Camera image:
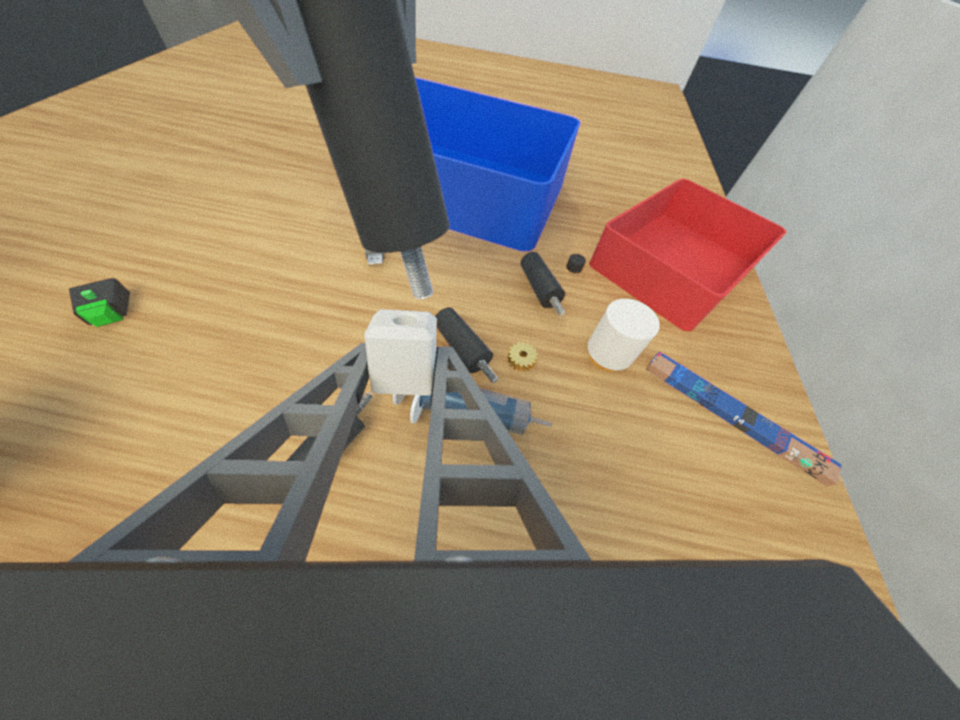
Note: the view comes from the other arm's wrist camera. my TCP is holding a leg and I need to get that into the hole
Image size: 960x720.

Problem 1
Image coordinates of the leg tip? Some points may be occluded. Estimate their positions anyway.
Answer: [423, 294]

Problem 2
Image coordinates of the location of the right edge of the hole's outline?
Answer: [417, 319]

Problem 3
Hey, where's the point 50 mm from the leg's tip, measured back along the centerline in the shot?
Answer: [358, 69]

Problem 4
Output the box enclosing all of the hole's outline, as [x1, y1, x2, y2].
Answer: [393, 313, 417, 324]

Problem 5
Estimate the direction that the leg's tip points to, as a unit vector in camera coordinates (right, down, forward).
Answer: [0.14, 0.73, 0.67]

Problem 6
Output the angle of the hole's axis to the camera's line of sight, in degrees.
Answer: 63°

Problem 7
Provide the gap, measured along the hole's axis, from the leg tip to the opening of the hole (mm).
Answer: 7.2 mm

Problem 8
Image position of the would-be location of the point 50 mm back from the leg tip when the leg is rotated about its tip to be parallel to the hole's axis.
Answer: [422, 69]

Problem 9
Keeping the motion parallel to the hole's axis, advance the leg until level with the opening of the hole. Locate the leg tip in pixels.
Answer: [423, 316]

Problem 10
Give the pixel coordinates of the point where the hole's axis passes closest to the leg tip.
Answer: [404, 296]

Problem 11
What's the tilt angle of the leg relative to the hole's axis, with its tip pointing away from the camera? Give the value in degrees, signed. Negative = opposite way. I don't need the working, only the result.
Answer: 7

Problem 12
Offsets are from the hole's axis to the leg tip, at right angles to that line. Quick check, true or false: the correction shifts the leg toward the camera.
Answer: True

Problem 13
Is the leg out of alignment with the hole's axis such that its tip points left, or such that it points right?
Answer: Right

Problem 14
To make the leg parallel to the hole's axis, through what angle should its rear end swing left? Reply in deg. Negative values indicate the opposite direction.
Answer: -14

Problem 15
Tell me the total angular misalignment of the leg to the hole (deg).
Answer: 16°
